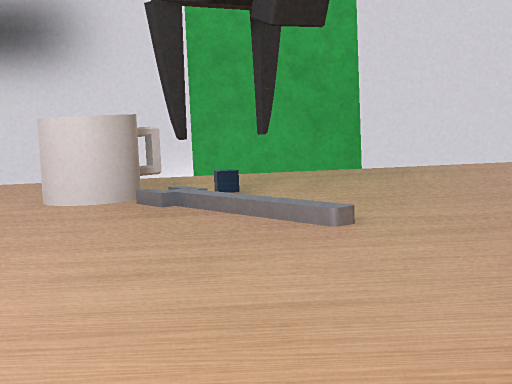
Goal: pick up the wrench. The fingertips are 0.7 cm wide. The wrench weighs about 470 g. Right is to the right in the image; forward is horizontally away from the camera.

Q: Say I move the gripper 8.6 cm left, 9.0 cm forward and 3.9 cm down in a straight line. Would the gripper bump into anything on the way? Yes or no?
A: No
